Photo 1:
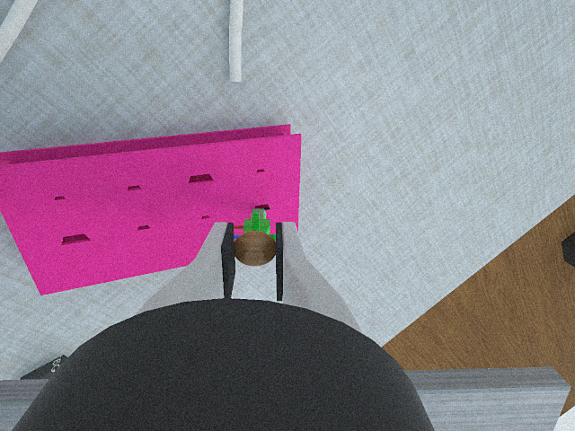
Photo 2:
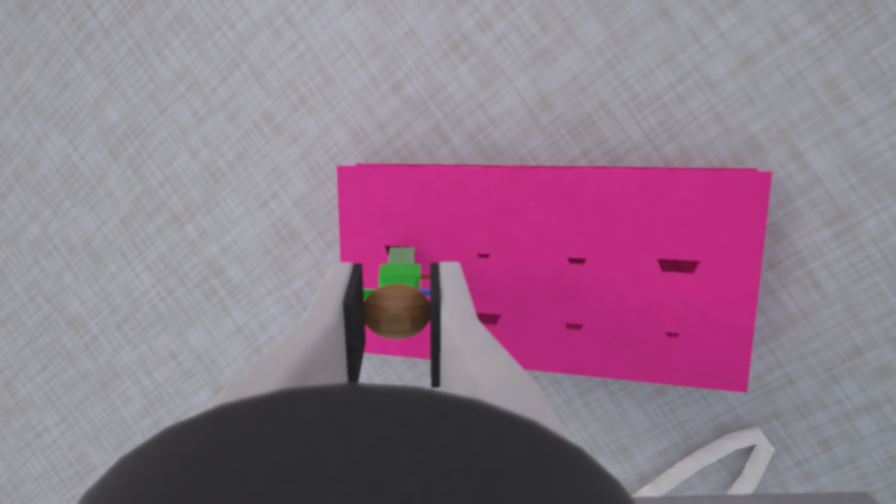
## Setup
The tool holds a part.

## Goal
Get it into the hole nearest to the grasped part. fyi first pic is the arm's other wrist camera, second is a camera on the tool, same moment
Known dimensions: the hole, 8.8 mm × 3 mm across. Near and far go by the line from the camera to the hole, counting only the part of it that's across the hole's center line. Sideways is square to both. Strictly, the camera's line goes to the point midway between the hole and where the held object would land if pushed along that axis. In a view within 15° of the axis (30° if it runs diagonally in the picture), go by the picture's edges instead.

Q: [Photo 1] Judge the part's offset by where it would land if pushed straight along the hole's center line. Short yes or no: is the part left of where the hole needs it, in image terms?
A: Yes

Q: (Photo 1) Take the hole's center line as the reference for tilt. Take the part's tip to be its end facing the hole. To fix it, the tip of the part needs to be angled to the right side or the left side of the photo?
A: It needs to be angled to the left side.

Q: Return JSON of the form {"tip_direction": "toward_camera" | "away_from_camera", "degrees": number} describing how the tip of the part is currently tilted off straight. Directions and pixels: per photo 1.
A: {"tip_direction": "away_from_camera", "degrees": 17}

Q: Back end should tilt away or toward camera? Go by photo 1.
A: away
